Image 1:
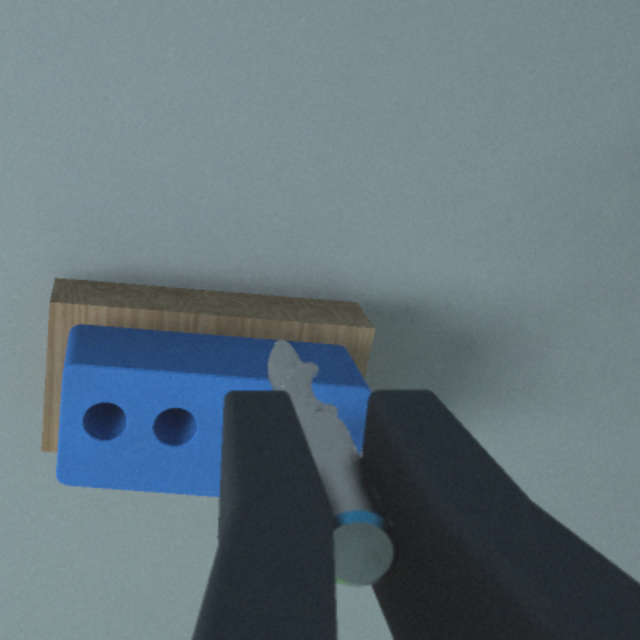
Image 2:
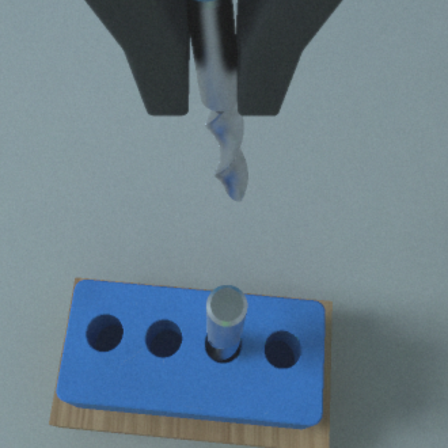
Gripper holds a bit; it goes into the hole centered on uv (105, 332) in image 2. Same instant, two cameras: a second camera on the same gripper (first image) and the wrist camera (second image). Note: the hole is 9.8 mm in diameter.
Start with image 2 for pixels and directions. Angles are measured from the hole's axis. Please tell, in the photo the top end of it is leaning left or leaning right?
left
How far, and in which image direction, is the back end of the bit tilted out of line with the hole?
5° to the left
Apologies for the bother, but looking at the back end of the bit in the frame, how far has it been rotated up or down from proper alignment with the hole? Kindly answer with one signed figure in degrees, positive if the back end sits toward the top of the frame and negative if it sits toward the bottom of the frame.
+9°
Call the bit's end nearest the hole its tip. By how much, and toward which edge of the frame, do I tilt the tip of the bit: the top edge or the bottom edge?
9° toward the top edge
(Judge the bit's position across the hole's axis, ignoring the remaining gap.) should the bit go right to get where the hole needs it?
no
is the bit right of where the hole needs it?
yes
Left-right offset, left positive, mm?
-33.6 mm
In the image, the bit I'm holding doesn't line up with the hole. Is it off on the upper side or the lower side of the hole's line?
upper
